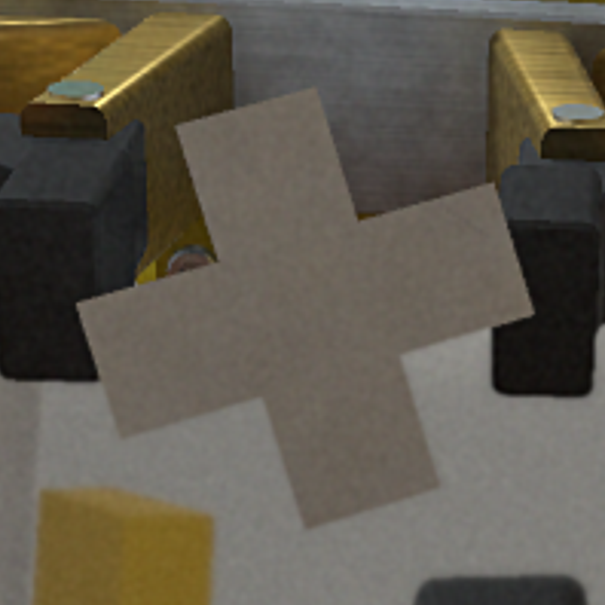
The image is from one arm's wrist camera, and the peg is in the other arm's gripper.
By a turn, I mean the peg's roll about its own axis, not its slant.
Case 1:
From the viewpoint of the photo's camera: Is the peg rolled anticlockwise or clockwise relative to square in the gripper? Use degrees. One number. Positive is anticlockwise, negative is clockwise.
+19
